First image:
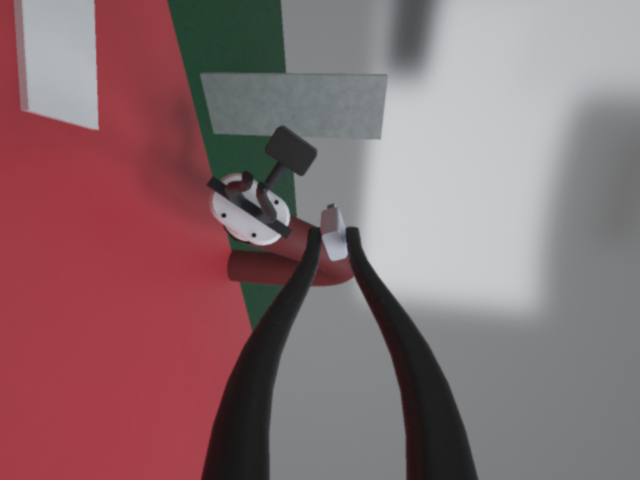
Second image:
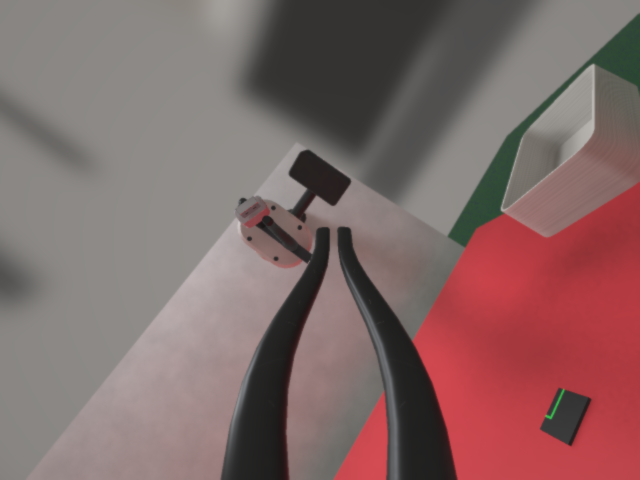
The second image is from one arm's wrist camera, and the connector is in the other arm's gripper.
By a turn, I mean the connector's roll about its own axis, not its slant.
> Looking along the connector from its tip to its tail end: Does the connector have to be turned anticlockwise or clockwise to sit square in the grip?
Anticlockwise

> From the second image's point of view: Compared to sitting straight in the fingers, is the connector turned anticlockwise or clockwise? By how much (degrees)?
16° clockwise

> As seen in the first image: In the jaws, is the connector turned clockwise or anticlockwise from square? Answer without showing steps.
Anticlockwise

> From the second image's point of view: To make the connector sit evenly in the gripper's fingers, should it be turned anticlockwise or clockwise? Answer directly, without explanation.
Anticlockwise
